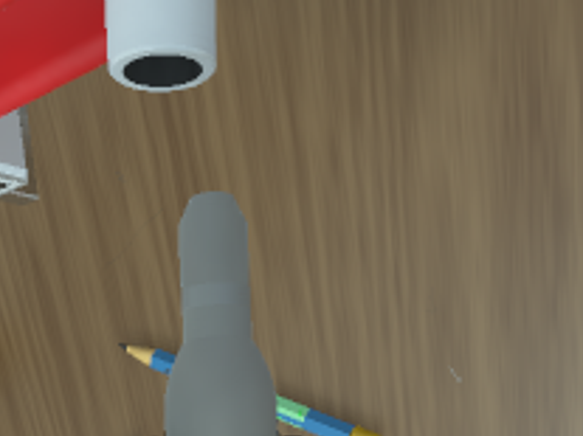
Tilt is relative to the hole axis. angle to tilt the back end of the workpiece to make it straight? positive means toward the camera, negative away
-3.7°
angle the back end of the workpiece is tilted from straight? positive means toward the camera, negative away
+3.7°
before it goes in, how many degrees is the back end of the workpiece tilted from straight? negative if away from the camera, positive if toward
+3.7°
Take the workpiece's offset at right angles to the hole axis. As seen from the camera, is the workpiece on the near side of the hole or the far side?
near
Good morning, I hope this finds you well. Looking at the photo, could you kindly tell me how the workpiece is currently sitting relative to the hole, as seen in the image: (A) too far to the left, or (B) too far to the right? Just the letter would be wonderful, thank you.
B
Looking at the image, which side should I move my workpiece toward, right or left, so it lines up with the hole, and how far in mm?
Left, 6 mm
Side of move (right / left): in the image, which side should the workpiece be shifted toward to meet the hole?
Left
